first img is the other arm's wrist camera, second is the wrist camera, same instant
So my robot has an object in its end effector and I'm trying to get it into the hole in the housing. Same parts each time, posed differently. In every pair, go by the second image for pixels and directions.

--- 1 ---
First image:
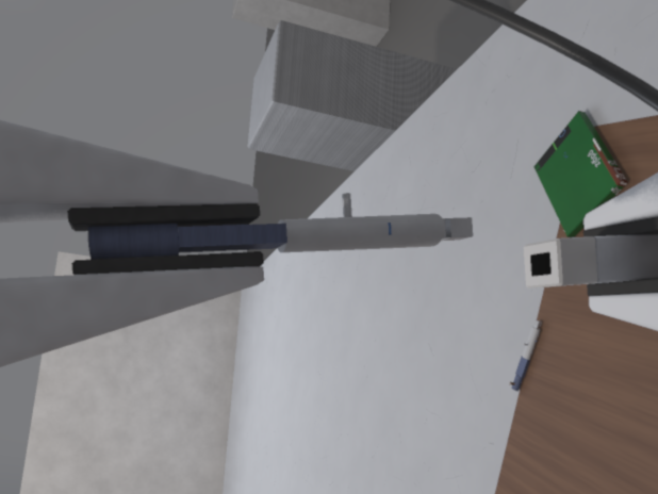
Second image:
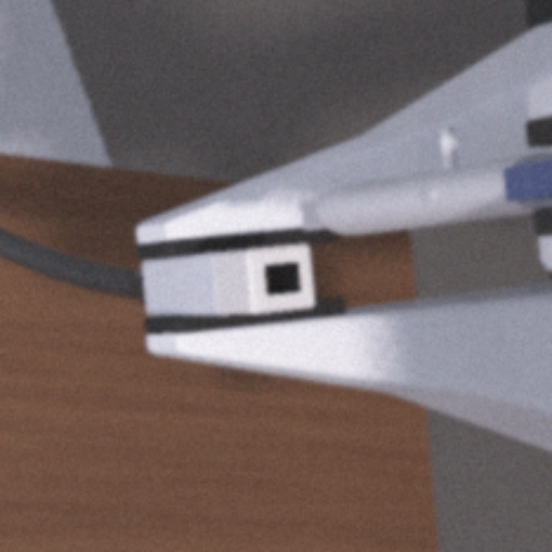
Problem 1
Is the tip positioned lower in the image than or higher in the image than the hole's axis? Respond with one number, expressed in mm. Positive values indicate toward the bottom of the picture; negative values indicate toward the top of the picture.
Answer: -7

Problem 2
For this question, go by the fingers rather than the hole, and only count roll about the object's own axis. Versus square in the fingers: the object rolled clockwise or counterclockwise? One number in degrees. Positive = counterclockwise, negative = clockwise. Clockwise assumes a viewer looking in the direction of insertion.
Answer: 0

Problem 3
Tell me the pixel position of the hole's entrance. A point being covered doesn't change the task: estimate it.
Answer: (282, 278)

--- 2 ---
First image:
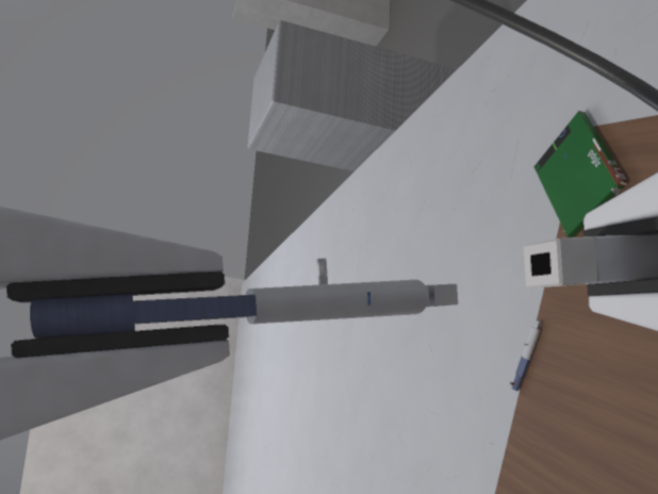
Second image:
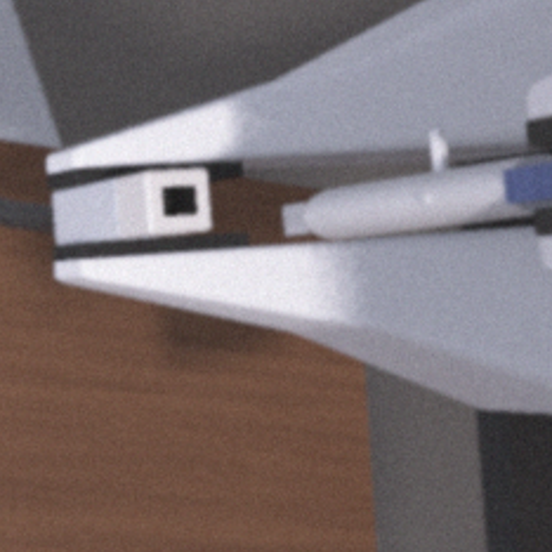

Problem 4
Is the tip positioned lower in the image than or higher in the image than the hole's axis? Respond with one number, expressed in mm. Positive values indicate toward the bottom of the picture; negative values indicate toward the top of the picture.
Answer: 4

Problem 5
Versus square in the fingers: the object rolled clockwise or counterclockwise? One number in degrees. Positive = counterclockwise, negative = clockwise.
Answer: 1

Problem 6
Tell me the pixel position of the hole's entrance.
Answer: (179, 200)
